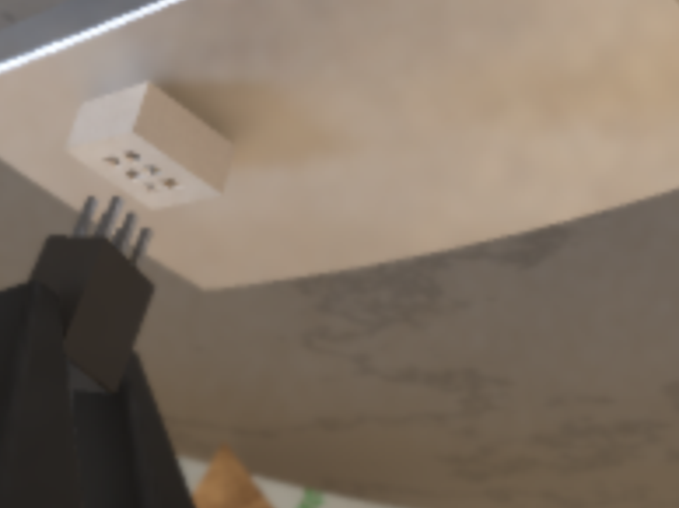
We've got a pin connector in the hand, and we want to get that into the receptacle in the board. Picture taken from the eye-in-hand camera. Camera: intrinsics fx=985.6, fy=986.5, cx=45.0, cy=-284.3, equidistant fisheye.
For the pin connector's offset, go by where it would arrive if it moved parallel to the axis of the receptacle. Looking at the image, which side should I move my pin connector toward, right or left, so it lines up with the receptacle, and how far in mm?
Right, 0.9 mm

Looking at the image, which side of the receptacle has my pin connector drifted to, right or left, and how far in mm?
Left, 0.9 mm

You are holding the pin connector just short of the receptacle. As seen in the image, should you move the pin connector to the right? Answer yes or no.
Yes

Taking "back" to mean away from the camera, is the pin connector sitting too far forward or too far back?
too far forward

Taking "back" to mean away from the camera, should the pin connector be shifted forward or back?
back

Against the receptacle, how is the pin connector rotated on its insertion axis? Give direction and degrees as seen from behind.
Clockwise 14.9°

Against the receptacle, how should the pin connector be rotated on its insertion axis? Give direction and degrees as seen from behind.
Anticlockwise 14.9°
